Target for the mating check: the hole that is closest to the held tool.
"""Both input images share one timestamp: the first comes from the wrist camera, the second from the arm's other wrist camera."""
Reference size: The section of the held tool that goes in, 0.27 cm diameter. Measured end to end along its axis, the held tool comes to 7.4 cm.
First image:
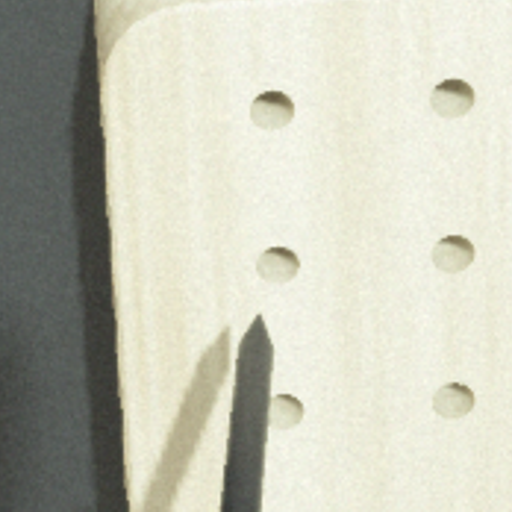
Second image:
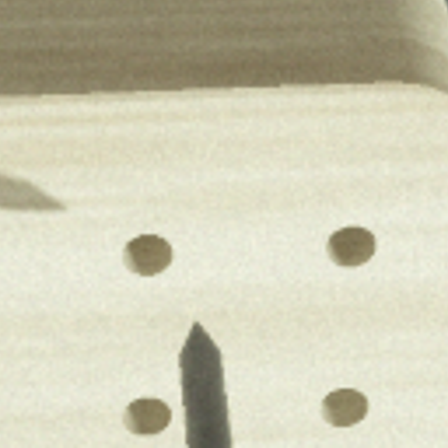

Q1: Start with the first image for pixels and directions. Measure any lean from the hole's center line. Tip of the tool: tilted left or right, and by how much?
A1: Right by 10°
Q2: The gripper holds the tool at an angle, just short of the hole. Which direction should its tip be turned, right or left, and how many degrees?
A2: Left, 10 degrees
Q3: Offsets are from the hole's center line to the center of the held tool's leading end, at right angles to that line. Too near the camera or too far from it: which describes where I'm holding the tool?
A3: Too near the camera.
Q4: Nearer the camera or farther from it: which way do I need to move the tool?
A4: Farther from it.
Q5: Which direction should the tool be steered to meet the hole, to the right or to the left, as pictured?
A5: It should be steered to the right.
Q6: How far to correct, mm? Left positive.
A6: -2.1 mm
